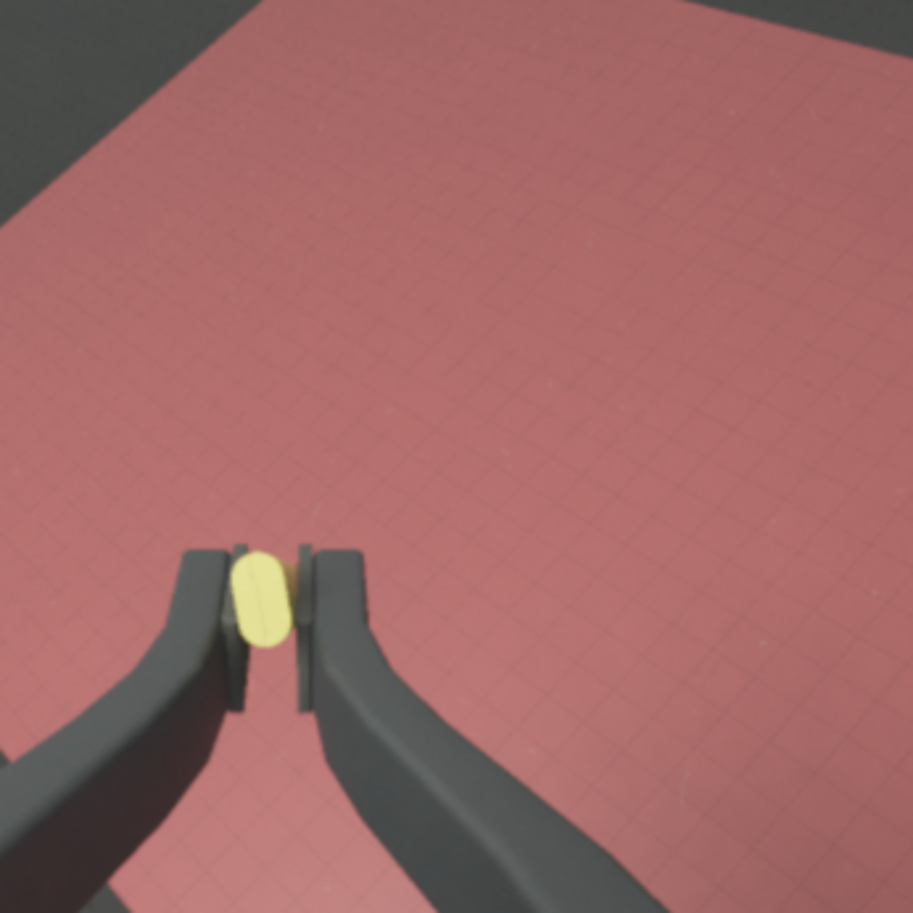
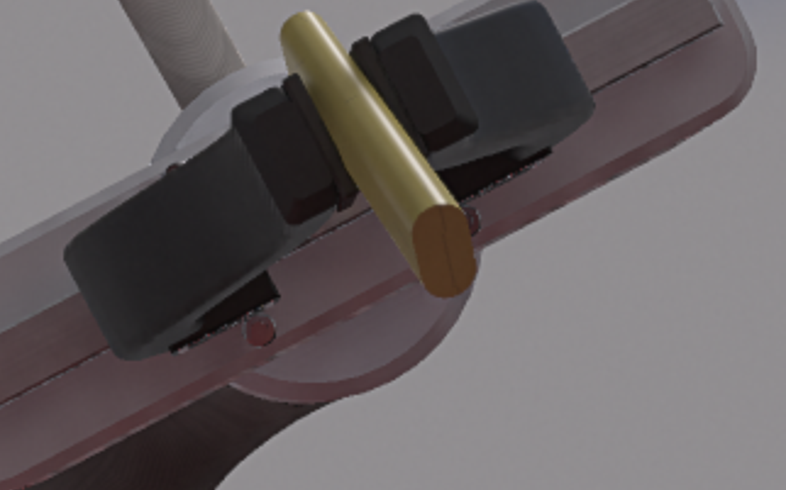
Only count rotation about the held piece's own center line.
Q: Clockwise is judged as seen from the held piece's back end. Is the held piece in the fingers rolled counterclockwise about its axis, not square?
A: yes

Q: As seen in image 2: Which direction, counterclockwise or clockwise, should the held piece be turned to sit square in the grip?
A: counterclockwise
